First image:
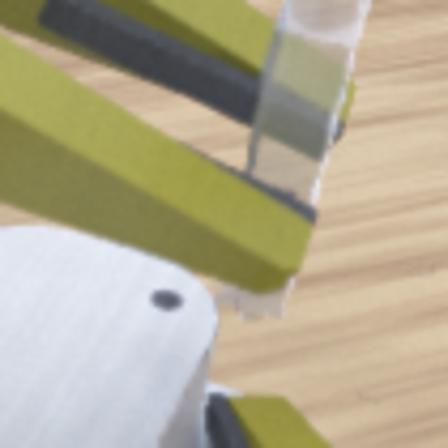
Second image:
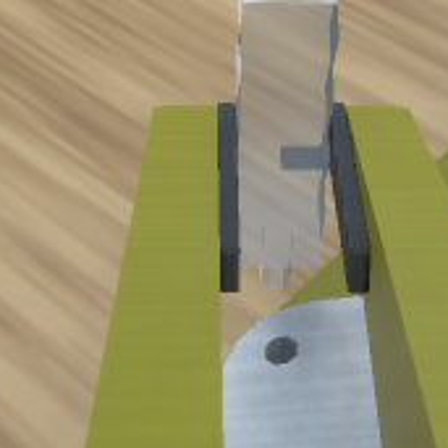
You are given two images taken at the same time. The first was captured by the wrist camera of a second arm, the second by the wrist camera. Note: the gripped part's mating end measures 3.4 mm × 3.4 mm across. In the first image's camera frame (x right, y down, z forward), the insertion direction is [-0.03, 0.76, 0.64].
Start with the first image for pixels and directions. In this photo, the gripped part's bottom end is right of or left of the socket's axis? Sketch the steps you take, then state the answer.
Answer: Tip at [250, 310], socket at [167, 300]
Gap along the axis ≈ 1.3 mm
Pushed straight in, it lands at [248, 319]
Its miss has a component of 84.0 px right
Scale that way ≈ 8.93 px/mm
Offset = 84.0 / 8.93 = 9.4 mm
=> right

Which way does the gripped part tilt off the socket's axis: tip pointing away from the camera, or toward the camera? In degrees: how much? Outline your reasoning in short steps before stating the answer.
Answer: Tip at [250, 310]
30 mm back along its center line: [296, 122]
If it were straight, that would be at [303, 74]
The difference has a component of 39.0 px toward the camera
At about 5.01 px/mm, that's 39.0 / 5.01 = 7.8 mm
Its top leans asin(7.8 / 30) = 15° that way, so its tip points away from the camera
=> away, 15 degrees

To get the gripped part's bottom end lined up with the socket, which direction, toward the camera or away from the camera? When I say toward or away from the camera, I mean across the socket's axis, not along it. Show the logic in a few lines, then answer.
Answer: The first image: tip at [250, 310], socket at [167, 300]
The second image: tip at [275, 280], socket at [281, 350]
Let g be the gap along the axis, d the offset away from the first image's camera, and s the offset to the right in the first image
s ≈ 9.4 mm
In the first image it looks 0.4 mm out along the axis: 0.8 g + 0.6 d - 0.02 s = 0.4
In the second image it looks 2.2 mm across the axis (right is positive): -0.99 d + 0.15 s = 2.2
Solving: g = 1.3 mm, d = -0.8 mm
=> away
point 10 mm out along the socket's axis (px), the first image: [179, 228]
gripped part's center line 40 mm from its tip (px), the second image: [287, 21]
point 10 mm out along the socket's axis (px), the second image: [261, 296]
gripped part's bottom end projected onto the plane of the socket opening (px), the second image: [277, 287]
